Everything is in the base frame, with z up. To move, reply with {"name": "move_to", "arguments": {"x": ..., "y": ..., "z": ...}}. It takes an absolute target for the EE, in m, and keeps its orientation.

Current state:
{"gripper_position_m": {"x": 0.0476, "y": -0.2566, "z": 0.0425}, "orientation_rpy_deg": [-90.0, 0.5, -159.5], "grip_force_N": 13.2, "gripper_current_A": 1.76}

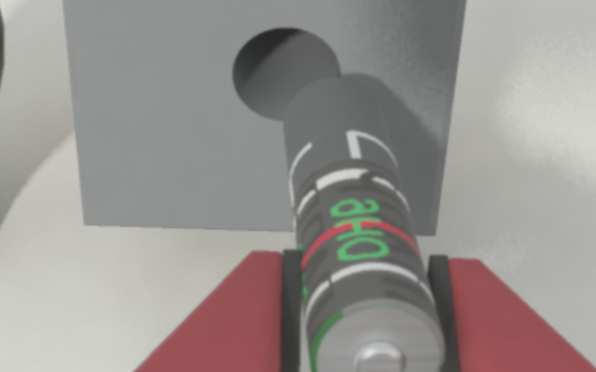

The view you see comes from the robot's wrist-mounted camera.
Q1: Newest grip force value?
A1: 13.2 N
